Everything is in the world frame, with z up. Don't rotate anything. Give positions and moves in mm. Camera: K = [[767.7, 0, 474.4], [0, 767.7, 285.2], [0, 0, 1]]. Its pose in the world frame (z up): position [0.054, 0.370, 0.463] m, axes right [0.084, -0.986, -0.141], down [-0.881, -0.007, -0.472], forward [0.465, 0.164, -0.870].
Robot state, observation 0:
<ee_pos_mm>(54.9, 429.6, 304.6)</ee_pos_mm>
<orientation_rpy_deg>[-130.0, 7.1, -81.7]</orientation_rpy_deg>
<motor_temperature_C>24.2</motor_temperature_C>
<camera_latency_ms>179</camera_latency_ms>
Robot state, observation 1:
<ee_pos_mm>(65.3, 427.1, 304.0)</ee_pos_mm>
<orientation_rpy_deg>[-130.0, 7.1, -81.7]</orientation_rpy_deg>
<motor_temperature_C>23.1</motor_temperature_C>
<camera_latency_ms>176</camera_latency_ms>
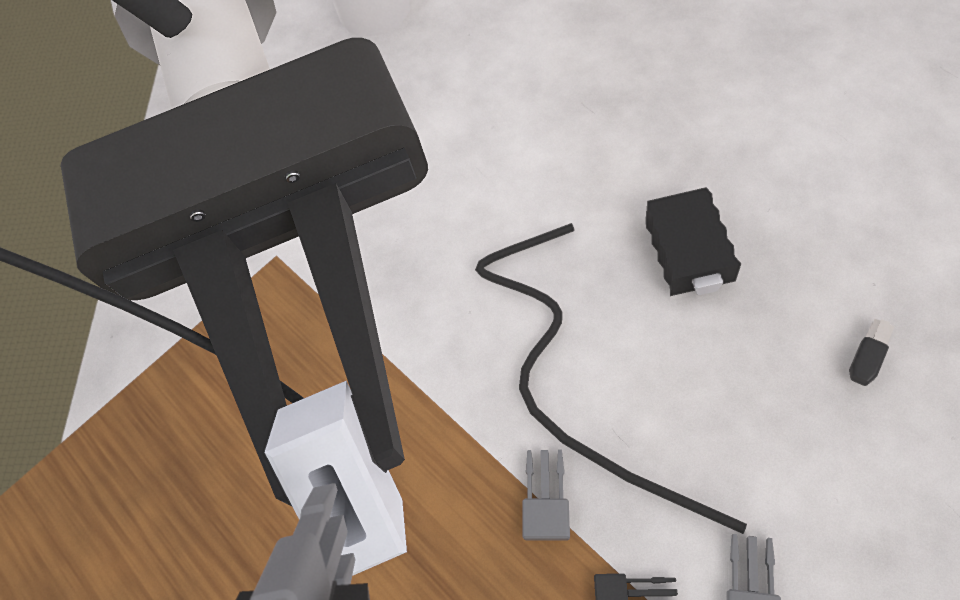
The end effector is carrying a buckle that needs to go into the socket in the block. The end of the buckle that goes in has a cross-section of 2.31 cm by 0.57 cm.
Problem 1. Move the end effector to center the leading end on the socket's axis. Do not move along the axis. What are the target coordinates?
(61.2, 427.3, 300.5)
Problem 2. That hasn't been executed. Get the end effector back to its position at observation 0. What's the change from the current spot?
(-10.4, 2.5, 0.6)
